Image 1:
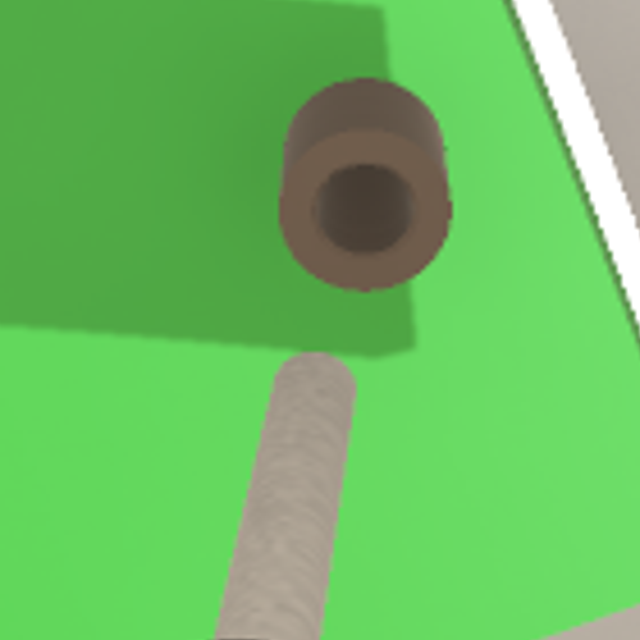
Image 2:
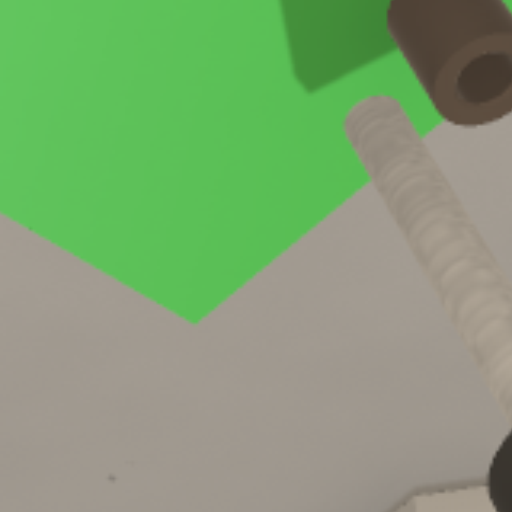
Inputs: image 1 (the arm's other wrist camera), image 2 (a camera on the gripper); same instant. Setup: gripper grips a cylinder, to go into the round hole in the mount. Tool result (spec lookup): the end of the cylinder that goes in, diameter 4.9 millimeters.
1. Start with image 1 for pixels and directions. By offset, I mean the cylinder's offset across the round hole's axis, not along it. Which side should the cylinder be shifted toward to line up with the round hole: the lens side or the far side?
the lens side

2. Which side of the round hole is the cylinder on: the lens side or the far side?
the far side

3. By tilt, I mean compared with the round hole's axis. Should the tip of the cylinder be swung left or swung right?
It should be swung left.
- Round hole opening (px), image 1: (365, 211)
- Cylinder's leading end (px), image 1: (314, 389)
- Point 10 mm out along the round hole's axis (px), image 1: (366, 273)
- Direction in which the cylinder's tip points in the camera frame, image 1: [0.00, -0.57, 0.82]
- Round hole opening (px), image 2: (487, 80)
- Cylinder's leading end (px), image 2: (373, 120)
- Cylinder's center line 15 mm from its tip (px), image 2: (440, 233)
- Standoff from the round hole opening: 2 mm
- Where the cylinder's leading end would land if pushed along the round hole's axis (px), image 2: (365, 106)
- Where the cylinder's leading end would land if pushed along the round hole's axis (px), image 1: (314, 377)
